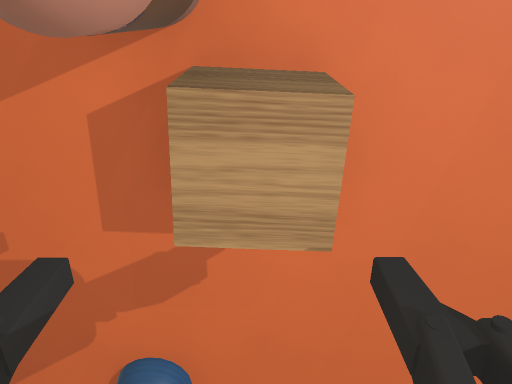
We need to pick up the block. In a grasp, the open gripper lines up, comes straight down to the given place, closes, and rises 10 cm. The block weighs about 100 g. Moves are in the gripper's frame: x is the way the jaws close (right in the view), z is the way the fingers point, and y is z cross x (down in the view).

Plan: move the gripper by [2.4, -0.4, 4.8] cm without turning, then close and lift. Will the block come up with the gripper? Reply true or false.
true

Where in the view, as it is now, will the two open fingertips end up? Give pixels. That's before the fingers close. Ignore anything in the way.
[176, 194] and [396, 194]

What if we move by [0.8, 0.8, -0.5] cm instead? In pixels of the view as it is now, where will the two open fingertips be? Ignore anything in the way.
[95, 303] and [399, 302]

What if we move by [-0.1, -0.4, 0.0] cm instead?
[67, 260] and [371, 260]
